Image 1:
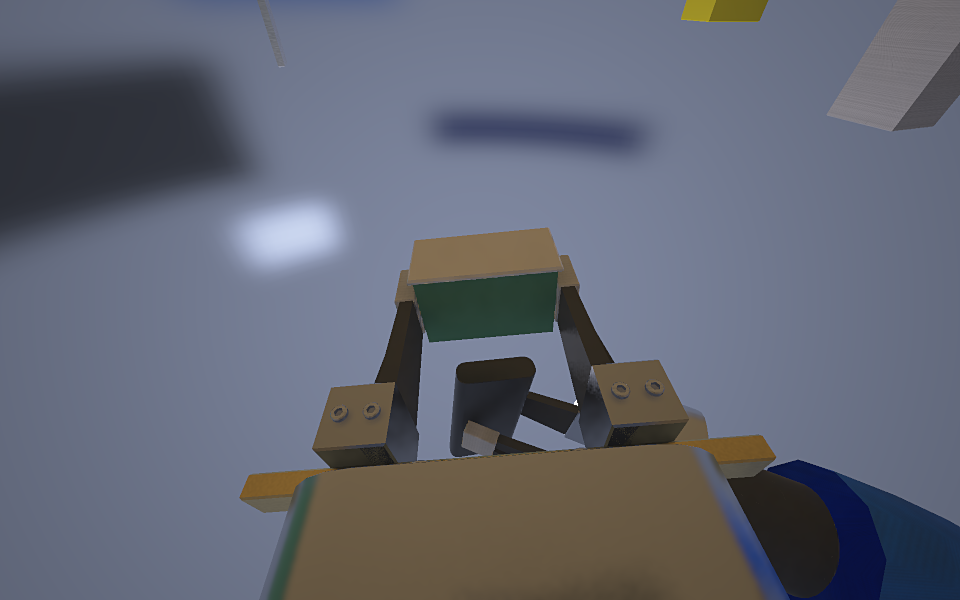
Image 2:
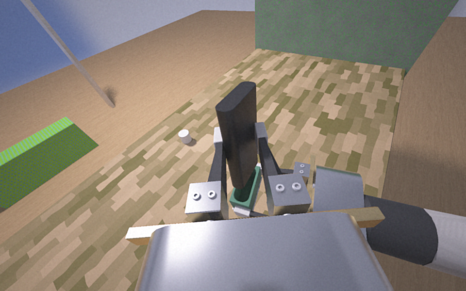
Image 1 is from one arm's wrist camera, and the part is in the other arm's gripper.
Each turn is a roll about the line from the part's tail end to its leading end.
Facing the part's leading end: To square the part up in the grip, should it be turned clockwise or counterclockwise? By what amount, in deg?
Clockwise, 31.6°
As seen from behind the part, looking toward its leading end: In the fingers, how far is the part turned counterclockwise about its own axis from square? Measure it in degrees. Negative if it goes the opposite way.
-31.6
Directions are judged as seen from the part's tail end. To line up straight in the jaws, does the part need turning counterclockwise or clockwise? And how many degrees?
Counterclockwise, 31.6°
